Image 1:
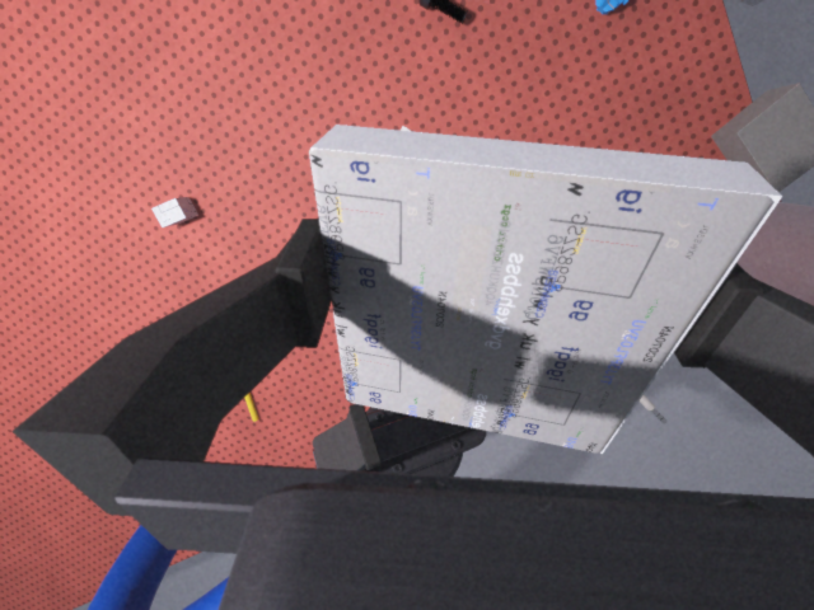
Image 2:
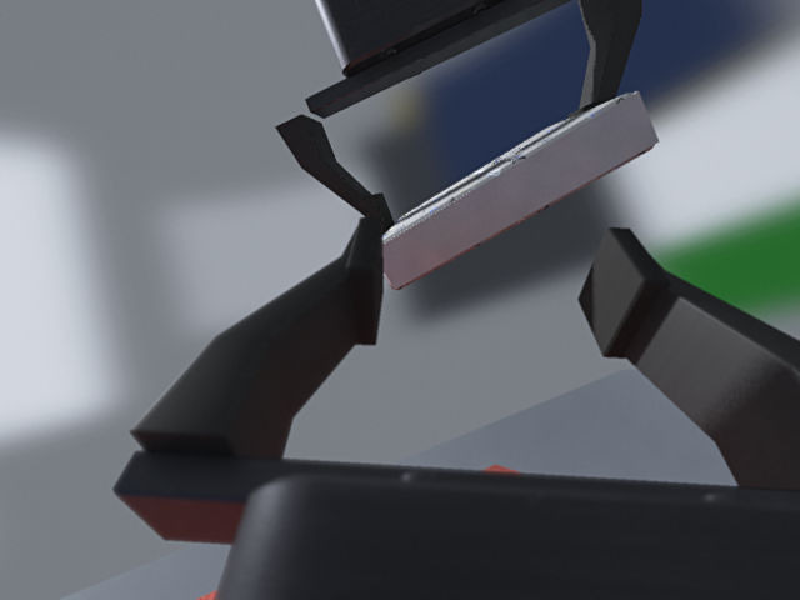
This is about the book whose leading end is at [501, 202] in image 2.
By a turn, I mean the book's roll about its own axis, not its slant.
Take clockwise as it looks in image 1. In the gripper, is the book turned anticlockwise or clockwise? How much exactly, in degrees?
clockwise, 10 degrees
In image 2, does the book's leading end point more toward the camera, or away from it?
toward
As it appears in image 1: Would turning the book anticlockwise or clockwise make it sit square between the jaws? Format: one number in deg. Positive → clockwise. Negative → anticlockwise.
-10
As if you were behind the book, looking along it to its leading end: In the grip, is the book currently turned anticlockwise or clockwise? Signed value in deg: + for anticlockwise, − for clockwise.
-10
